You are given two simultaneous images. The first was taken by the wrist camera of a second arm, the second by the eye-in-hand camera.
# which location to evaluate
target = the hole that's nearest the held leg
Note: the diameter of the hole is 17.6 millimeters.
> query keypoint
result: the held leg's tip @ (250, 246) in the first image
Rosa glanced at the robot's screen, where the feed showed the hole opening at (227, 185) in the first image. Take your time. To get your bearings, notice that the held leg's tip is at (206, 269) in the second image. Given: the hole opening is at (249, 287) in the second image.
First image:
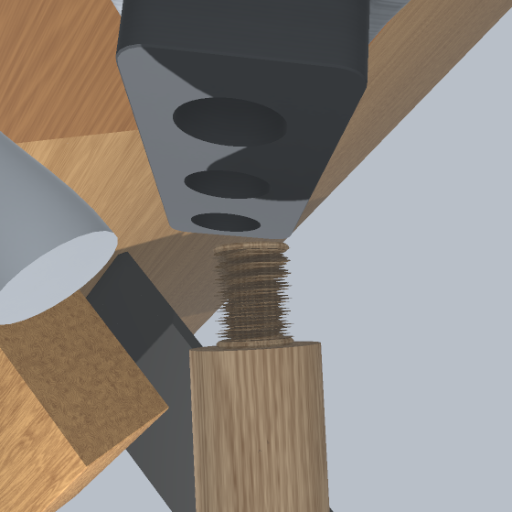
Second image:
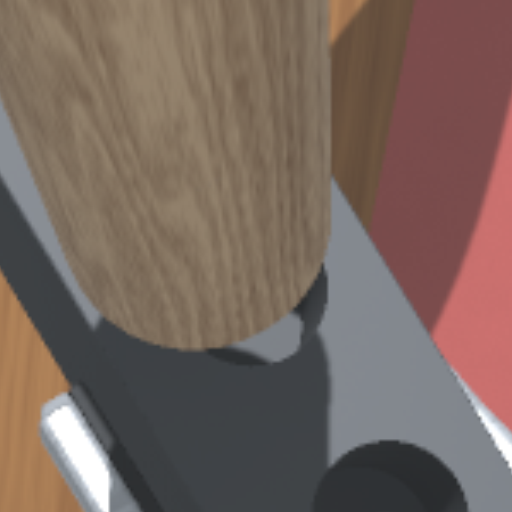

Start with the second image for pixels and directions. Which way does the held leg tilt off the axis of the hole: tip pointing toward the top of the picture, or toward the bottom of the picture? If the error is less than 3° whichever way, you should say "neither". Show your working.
Tip at (206, 269)
50 mm back along its center line: (174, 114)
If it were straight, that would be at (269, 127)
The difference has a component of 11.8 px toward the top of the picture
At about 11.8 px/mm, that's 11.8 / 11.8 = 1.0 mm
Its back end leans asin(1.0 / 50) = 1° that way, so its tip points toward the bottom of the picture
Answer: neither

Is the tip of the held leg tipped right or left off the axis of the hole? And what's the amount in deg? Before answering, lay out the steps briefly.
Tip at (206, 269)
50 mm back along its center line: (174, 114)
If it were straight, that would be at (269, 127)
The difference has a component of 94.1 px left
At about 12.07 px/mm, that's 94.1 / 12.07 = 7.8 mm
Its back end leans asin(7.8 / 50) = 9° that way, so its tip points right
Answer: Right, 9°

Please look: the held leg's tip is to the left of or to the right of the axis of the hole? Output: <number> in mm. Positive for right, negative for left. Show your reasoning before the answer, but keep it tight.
Tip at (206, 269), hole at (249, 287)
Gap along the axis ≈ 11.6 mm
Pushed straight in, it lands at (195, 294)
Its miss has a component of 54.3 px left
Scale that way ≈ 9.04 px/mm
Offset = 54.3 / 9.04 = 6.0 mm
Answer: -6.0
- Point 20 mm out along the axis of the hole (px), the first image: (219, 283)
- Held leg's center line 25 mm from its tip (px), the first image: (256, 371)
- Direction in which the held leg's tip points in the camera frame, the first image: [-0.05, -0.99, 0.11]
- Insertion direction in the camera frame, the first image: [0.06, -0.97, 0.22]
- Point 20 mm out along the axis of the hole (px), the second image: (273, 242)
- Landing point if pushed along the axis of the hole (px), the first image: (254, 191)

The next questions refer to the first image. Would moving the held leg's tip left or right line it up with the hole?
Left

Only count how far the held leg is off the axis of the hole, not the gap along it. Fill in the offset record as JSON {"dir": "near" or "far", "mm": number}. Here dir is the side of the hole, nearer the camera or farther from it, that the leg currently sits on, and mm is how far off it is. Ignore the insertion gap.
{"dir": "far", "mm": 2.4}

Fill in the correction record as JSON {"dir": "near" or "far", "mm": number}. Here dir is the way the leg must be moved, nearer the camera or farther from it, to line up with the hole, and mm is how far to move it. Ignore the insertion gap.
{"dir": "near", "mm": 2.4}
